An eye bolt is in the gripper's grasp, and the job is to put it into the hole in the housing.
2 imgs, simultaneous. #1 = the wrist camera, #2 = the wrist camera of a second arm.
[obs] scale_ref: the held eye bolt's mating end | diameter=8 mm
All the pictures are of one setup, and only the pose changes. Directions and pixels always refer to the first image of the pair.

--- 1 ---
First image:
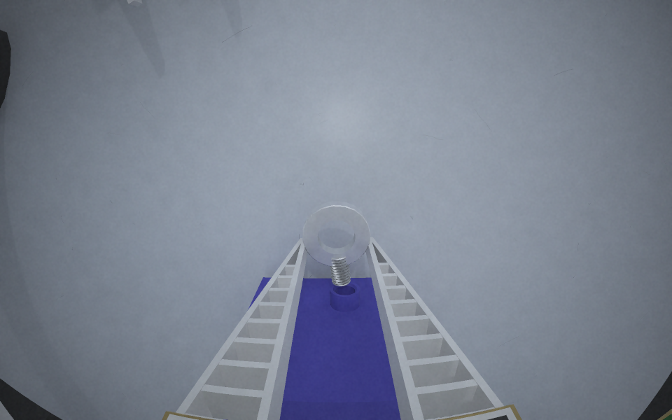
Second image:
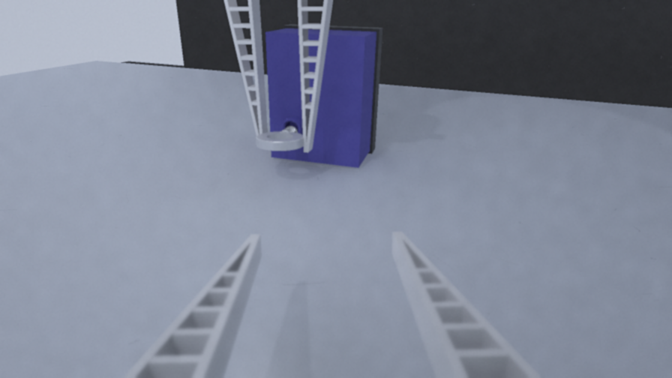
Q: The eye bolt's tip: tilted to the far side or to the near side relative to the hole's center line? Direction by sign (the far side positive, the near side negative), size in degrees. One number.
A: 5
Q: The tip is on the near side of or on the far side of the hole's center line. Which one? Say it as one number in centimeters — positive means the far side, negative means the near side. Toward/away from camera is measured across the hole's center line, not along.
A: 0.14
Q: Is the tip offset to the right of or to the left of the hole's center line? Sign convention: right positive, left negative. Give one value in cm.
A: -0.15
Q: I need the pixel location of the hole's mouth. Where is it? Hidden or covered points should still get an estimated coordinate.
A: (345, 288)
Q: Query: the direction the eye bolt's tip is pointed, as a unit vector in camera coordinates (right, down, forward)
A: [0.09, 0.93, 0.36]

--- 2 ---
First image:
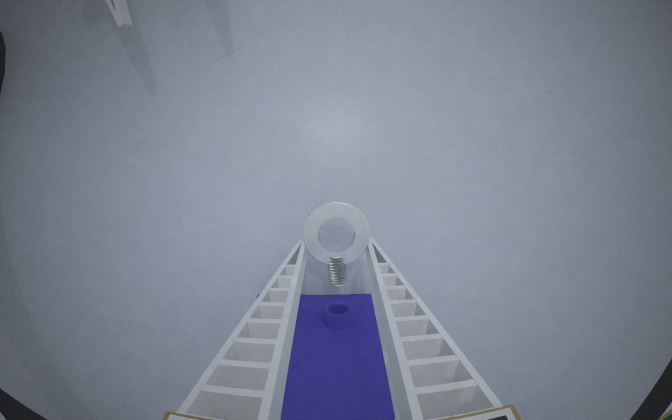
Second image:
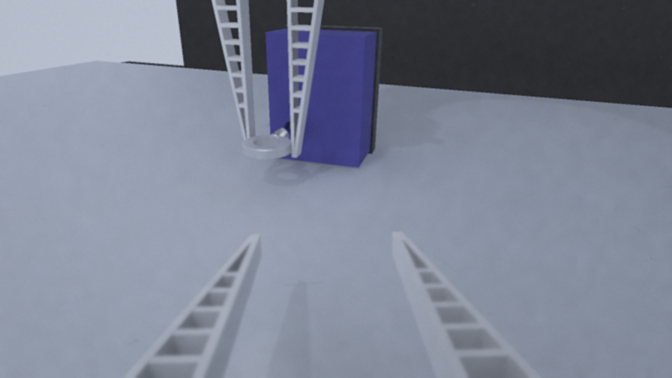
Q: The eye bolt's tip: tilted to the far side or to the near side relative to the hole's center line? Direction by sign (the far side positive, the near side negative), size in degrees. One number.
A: 0
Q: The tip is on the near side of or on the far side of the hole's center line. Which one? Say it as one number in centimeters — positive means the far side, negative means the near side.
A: 0.00
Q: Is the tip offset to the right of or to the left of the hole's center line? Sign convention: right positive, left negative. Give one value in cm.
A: 0.00
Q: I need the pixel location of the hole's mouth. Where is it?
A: (337, 307)
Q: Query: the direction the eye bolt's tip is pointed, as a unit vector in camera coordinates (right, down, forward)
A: [0.01, 0.96, 0.28]

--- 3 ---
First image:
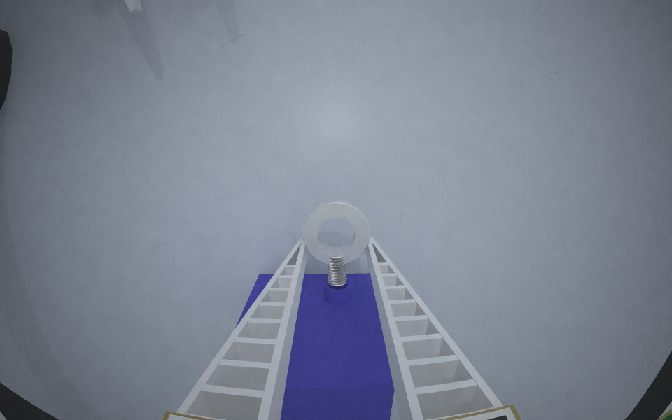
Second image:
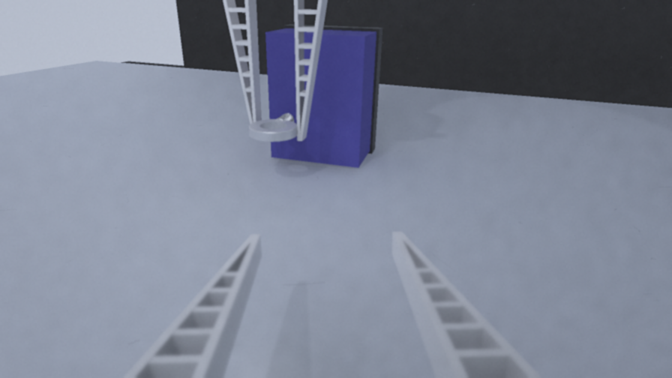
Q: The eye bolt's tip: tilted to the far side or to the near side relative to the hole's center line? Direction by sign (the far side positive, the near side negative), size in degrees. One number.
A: 0
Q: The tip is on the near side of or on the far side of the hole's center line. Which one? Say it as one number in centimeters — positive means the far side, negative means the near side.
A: -0.68
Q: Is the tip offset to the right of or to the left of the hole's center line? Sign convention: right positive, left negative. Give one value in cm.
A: -0.03
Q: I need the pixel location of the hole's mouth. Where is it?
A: (337, 283)
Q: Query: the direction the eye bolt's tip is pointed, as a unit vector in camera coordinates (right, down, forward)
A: [0.01, 0.96, 0.28]
